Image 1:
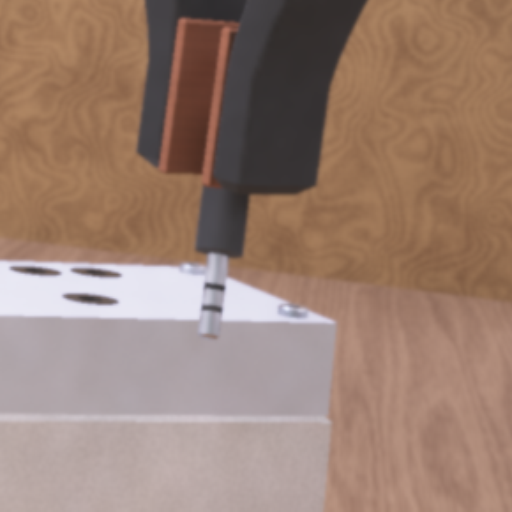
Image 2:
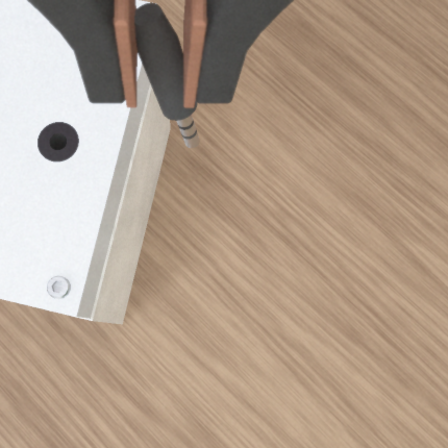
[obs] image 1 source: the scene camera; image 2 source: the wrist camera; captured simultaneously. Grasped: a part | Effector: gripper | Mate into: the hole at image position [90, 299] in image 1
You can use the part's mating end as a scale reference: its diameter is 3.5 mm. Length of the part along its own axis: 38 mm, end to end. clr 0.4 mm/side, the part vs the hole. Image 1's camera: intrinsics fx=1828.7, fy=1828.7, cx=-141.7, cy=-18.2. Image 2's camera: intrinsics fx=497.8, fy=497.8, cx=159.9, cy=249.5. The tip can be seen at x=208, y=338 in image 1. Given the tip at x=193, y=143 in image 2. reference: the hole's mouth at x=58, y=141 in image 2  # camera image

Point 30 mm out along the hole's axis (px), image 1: x=105, y=130
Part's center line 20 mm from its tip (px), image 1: x=223, y=216
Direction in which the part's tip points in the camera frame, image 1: [-0.17, 0.94, -0.28]
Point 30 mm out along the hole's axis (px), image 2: x=15, y=79
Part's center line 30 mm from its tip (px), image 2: x=159, y=49
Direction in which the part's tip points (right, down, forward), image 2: [0.26, 0.38, 0.89]
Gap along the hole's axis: 0.5 mm
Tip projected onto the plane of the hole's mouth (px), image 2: x=192, y=144
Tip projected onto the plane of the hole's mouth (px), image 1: x=208, y=341

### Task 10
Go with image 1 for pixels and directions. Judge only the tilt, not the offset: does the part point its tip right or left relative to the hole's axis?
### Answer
Left

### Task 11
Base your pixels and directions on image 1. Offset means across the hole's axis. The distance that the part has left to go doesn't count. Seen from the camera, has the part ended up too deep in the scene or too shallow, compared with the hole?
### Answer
Too shallow

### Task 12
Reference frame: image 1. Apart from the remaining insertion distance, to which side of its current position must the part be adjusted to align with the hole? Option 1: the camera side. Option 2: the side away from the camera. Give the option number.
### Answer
2

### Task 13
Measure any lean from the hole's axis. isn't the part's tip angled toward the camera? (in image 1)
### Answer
yes

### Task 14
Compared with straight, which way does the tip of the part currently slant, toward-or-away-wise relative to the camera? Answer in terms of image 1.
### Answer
Toward the camera

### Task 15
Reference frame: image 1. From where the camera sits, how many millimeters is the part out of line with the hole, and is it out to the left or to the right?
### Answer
20.0 mm, to the right

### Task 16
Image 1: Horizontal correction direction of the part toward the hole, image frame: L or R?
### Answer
L

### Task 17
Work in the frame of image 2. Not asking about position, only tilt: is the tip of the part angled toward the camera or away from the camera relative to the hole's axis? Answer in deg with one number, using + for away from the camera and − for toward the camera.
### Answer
-17
